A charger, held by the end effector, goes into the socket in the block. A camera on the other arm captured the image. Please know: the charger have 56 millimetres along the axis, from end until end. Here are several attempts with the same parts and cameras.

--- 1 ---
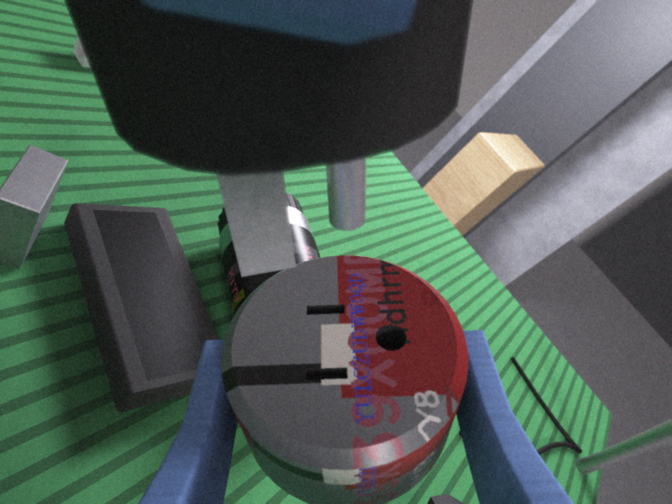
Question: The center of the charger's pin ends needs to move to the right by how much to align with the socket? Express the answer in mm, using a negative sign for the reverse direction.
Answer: 6.8
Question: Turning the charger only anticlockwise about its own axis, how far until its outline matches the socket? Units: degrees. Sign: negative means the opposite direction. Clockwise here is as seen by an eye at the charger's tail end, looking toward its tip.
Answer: -11
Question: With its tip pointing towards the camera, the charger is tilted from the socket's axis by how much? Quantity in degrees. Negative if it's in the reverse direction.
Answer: 4
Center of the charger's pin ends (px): (303, 229)
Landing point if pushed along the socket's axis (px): (316, 340)

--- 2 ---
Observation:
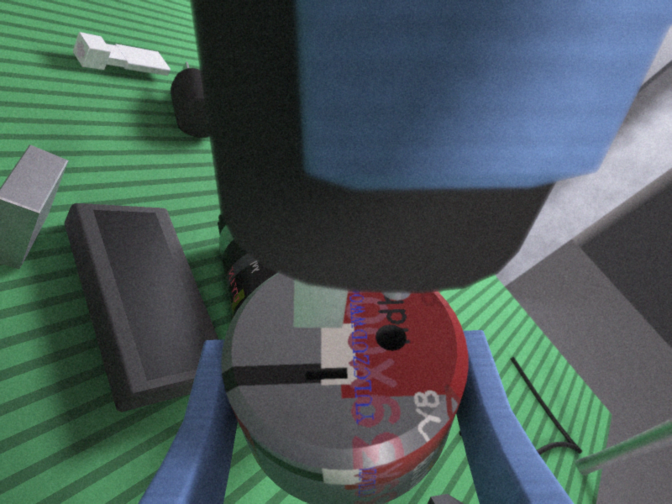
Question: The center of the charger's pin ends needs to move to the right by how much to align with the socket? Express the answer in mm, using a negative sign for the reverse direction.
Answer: 0.3
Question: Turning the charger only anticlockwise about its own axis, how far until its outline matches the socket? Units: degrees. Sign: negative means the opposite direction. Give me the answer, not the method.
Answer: 0
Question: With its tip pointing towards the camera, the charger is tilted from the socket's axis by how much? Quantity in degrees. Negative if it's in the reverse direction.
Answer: -1
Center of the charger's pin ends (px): (353, 287)
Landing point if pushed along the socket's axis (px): (354, 347)

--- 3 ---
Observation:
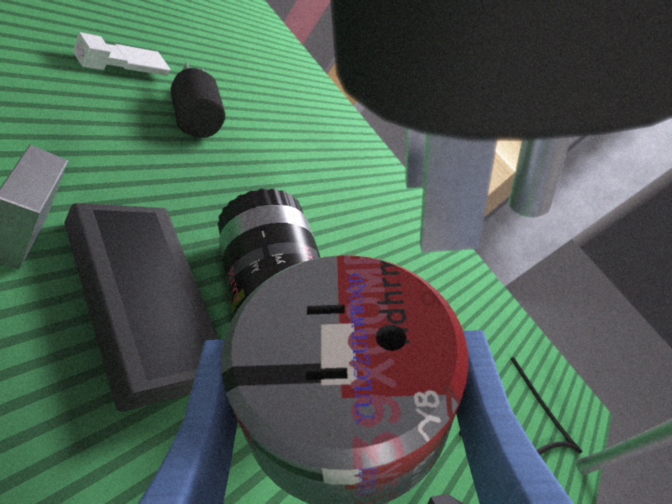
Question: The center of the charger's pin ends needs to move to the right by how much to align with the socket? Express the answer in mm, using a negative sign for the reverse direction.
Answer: -15.1
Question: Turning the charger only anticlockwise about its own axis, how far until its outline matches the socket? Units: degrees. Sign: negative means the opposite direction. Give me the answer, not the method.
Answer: 0
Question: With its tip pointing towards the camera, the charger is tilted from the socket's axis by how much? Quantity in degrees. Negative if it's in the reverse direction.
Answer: 3
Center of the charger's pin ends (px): (480, 211)
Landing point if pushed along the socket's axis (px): (447, 340)

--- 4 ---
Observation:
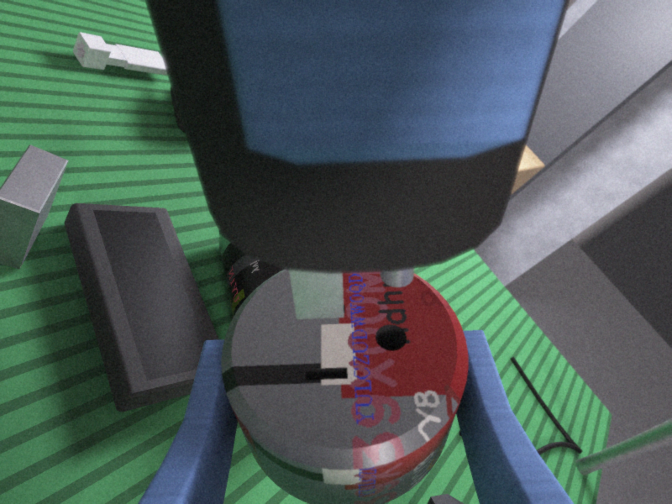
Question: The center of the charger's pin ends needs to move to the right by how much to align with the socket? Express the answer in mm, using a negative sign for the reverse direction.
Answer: 0.0
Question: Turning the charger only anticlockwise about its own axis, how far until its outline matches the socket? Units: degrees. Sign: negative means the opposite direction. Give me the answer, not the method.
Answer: 0
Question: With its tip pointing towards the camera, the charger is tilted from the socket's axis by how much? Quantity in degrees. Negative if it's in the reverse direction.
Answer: 0
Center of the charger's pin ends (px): (356, 278)
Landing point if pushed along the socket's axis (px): (356, 338)

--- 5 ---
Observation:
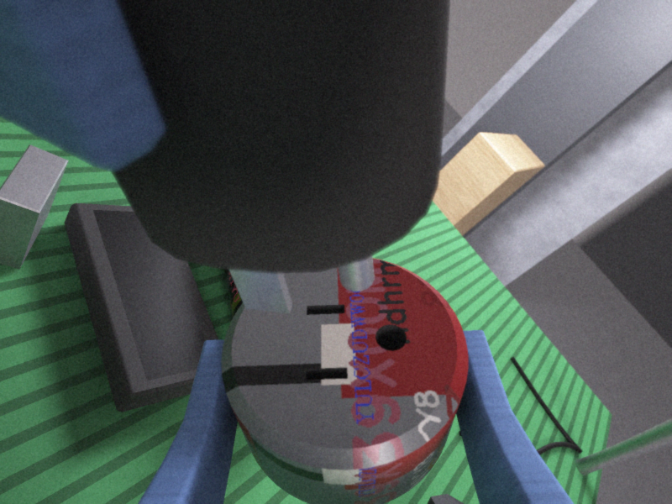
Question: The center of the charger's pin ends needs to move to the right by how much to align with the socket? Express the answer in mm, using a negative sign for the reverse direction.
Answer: 5.6
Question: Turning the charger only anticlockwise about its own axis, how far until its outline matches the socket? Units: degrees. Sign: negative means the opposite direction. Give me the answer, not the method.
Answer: 14
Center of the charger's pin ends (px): (317, 276)
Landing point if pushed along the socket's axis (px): (323, 341)

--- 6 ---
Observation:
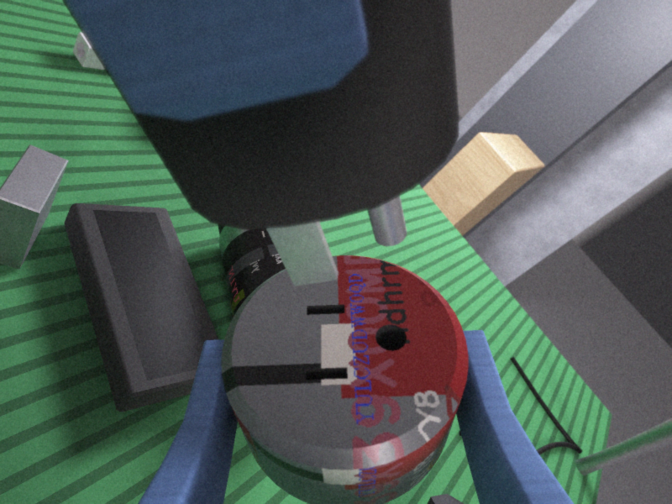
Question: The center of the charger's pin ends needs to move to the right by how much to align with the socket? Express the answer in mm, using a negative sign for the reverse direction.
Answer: 0.5
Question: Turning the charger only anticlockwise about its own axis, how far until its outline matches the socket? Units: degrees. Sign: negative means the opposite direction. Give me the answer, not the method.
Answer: 2
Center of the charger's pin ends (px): (352, 243)
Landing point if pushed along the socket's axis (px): (352, 314)

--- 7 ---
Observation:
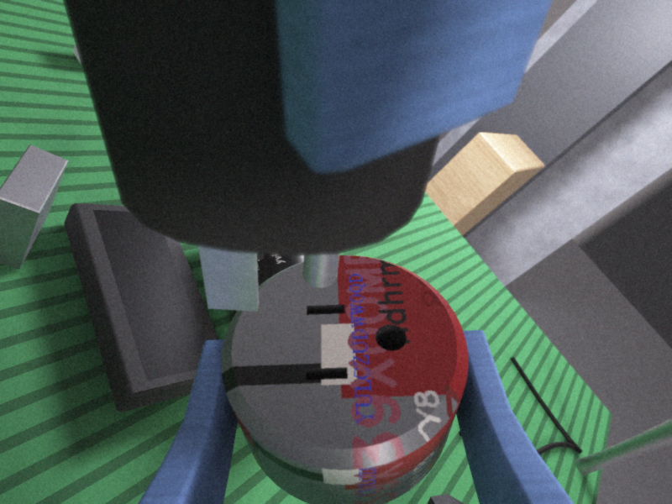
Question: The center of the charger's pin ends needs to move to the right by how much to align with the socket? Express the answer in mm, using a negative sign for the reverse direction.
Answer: 11.0
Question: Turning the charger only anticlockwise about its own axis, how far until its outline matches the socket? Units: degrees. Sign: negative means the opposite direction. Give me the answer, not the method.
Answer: 2
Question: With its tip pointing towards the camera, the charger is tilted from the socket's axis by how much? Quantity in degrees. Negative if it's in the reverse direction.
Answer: 2
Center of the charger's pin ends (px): (278, 275)
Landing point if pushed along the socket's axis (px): (290, 342)

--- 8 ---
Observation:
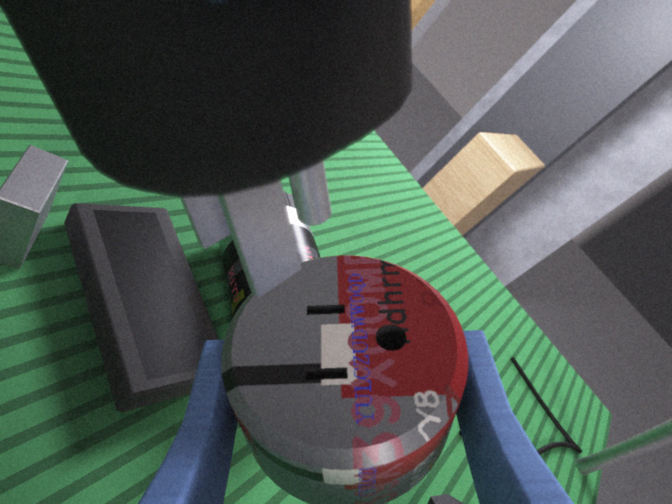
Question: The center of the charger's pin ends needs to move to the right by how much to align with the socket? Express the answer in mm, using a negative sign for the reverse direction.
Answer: 9.9
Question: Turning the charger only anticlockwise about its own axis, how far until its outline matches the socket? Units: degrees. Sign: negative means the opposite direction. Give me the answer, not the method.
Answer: -40
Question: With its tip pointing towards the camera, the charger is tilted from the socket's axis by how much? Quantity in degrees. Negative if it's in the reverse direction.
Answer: 4
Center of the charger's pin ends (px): (280, 238)
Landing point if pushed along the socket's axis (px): (297, 340)
